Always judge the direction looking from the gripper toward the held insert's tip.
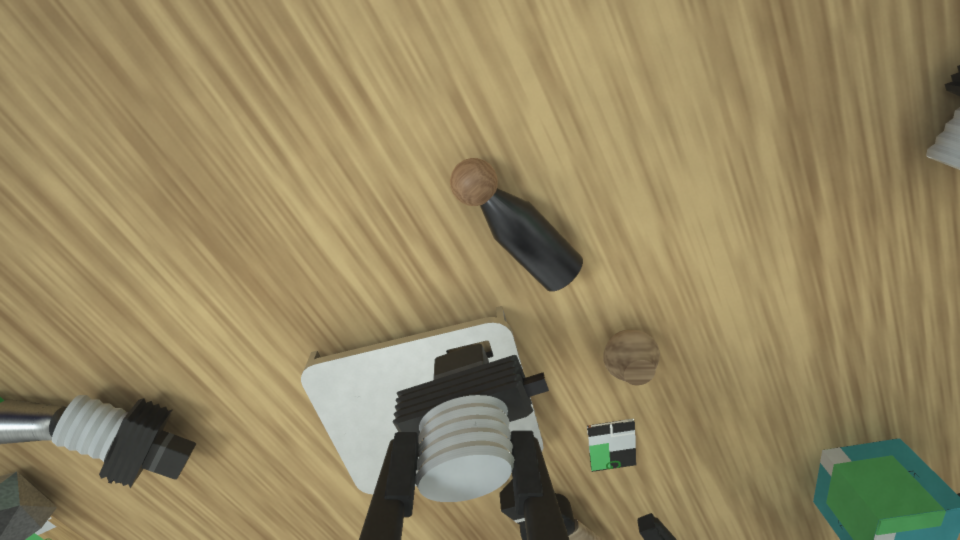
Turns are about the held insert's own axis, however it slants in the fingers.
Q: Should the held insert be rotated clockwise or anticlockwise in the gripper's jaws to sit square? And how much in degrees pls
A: 20° clockwise
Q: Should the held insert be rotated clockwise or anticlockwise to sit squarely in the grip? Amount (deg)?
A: 20° clockwise
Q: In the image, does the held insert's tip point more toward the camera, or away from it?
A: away
